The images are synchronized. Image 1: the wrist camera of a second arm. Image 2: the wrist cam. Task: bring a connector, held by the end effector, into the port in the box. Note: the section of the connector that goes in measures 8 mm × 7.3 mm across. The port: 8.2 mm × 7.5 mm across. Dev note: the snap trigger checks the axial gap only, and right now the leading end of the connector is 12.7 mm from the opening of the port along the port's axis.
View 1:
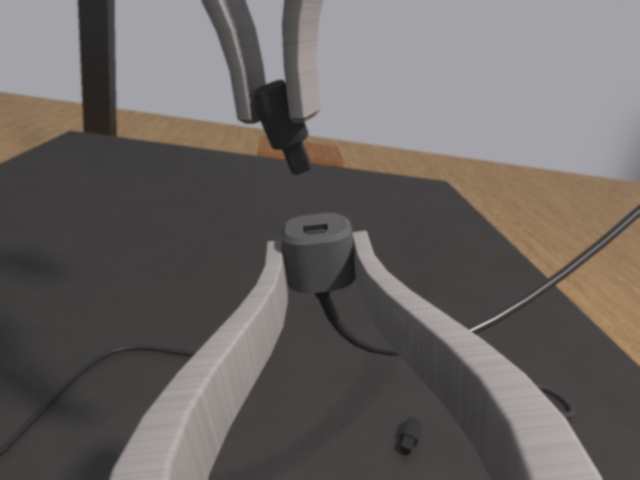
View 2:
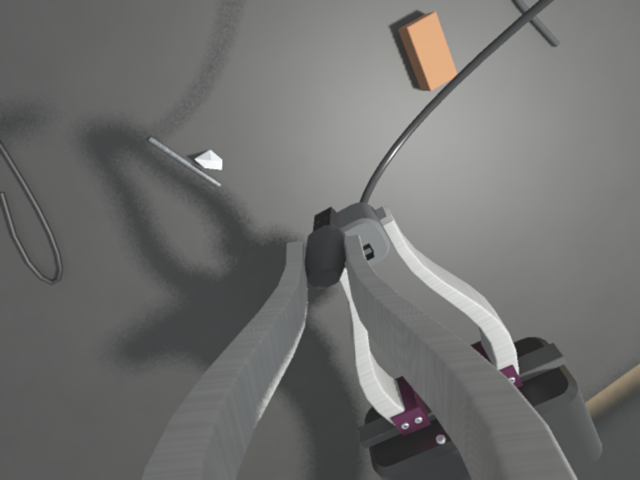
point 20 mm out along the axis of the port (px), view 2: (371, 277)
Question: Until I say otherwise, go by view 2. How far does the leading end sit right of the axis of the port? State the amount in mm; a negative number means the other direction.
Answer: -11.1
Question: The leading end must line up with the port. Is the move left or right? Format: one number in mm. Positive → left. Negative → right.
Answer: -11.1
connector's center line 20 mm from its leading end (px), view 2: (325, 253)
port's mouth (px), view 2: (364, 253)
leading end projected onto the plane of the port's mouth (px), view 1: (305, 201)
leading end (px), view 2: (328, 216)
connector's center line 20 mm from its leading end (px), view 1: (282, 120)
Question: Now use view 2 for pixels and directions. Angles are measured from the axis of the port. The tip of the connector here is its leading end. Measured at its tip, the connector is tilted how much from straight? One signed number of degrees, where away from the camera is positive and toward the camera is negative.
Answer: -15°
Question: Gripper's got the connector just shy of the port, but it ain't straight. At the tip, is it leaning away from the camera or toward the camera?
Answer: Toward
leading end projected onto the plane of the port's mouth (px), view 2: (326, 204)
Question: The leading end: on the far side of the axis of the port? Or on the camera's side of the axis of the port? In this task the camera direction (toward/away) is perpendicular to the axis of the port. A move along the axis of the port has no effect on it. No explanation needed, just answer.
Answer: camera's side
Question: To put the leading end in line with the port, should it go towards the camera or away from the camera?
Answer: away
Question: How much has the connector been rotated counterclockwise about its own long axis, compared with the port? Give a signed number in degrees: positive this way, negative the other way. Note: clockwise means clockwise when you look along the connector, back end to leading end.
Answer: 7
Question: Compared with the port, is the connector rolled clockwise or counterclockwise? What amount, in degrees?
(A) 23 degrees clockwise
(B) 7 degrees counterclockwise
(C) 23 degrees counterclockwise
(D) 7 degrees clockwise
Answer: B
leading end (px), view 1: (301, 168)
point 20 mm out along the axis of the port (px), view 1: (308, 170)
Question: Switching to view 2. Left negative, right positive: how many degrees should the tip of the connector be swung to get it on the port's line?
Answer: -9°
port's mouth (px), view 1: (315, 229)
